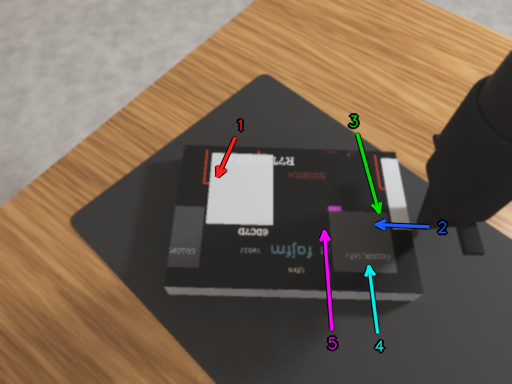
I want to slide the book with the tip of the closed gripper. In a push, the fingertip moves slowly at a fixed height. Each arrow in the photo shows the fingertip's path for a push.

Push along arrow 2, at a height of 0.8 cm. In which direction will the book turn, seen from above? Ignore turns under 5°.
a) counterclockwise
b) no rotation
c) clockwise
b
